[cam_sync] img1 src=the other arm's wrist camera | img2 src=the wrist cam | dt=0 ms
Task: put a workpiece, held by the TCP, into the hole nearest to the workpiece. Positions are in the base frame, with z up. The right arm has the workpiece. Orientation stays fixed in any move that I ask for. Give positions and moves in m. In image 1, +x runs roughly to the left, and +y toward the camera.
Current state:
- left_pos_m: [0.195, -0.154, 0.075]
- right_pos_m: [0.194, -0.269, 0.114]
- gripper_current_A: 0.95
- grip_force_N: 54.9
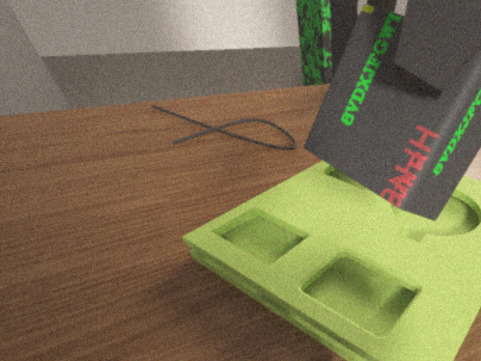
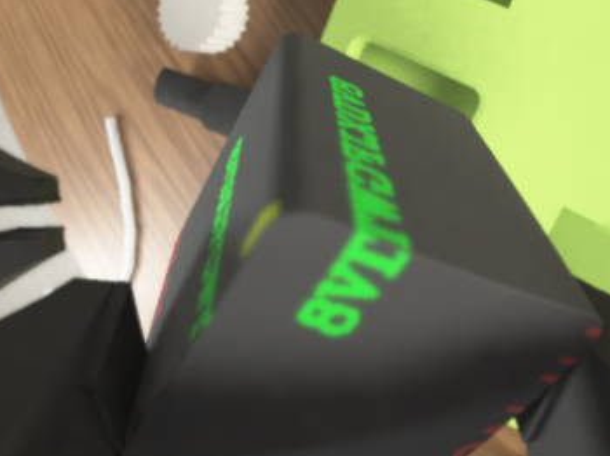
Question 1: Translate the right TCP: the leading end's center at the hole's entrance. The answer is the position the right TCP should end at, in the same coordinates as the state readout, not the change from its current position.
[0.196, -0.262, 0.051]
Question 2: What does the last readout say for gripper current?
0.95 A
